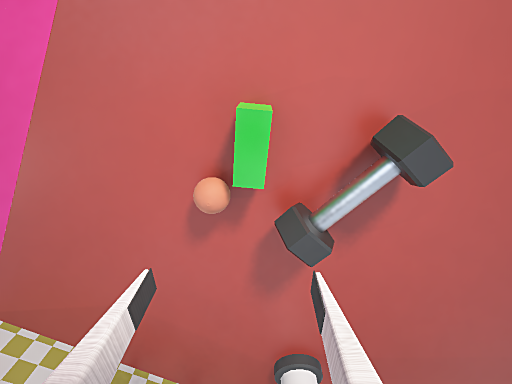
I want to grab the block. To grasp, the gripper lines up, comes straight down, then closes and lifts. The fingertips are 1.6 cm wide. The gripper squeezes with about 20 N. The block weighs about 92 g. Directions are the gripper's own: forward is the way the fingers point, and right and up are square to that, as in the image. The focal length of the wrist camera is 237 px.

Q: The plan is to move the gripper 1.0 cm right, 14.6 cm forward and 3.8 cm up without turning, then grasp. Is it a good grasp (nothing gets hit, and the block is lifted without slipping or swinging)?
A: Yes.

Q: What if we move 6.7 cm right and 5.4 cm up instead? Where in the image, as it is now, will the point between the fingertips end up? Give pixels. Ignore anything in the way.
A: (372, 196)

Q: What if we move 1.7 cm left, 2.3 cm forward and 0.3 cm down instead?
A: (210, 255)

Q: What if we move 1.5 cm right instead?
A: (259, 280)

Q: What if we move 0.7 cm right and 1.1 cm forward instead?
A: (245, 266)
